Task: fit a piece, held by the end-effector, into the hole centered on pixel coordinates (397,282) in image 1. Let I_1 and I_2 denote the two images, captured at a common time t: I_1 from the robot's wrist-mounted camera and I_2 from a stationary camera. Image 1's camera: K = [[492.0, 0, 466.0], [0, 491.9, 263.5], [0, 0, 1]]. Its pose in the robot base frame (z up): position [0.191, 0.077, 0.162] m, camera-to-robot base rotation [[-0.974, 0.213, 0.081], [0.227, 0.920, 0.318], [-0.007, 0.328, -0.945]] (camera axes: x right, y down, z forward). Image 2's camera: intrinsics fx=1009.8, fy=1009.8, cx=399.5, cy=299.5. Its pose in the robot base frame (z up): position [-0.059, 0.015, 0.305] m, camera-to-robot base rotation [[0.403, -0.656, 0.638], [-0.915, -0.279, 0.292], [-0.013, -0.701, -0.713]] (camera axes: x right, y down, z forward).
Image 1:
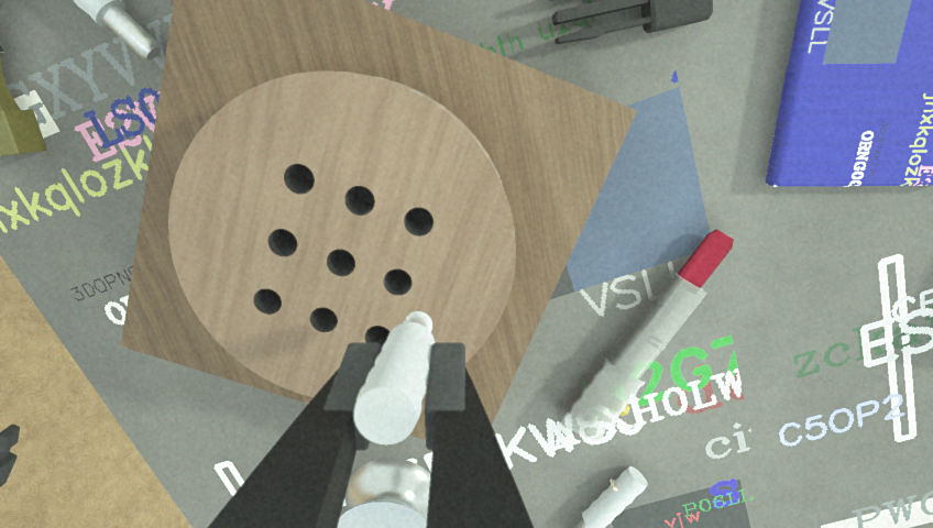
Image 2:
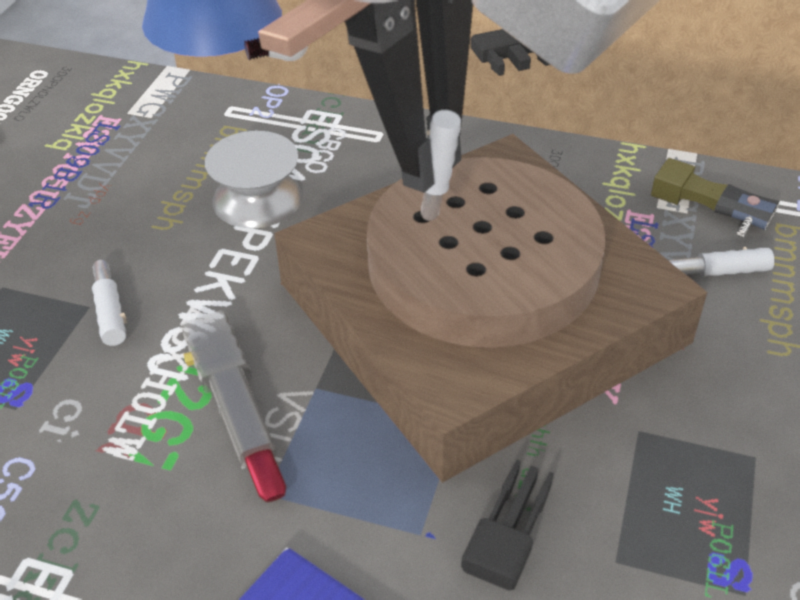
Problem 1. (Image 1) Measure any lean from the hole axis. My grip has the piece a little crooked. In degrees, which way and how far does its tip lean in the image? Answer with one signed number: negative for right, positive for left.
-2.9°

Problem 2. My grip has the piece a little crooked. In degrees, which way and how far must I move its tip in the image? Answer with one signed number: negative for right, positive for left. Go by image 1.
2.9°

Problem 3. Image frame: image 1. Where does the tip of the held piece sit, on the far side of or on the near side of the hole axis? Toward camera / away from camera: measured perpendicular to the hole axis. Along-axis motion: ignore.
Far side

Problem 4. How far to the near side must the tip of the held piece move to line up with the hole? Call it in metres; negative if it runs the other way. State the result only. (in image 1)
0.0018

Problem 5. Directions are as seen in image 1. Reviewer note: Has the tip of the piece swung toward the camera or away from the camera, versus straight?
The tip has swung 7.6° away from the camera.

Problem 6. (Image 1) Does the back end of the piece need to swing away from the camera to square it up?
Yes
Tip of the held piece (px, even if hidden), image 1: (418, 322)
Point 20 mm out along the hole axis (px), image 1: (386, 311)
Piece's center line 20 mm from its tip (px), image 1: (408, 351)
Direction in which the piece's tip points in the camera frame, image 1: [0.02, -0.19, 0.98]
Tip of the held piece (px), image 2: (429, 215)
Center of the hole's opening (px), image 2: (448, 242)
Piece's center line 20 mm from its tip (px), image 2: (436, 177)
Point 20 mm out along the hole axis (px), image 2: (449, 204)
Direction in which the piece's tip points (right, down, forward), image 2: [-0.11, 0.64, 0.76]
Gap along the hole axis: 0.0173 m
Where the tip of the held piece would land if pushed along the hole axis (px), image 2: (429, 248)
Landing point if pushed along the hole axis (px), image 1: (424, 296)

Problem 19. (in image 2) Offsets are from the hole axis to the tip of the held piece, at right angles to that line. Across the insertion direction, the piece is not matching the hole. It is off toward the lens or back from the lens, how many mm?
Toward the lens, 3.8 mm.

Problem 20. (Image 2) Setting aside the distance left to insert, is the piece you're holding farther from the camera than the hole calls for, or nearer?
Nearer
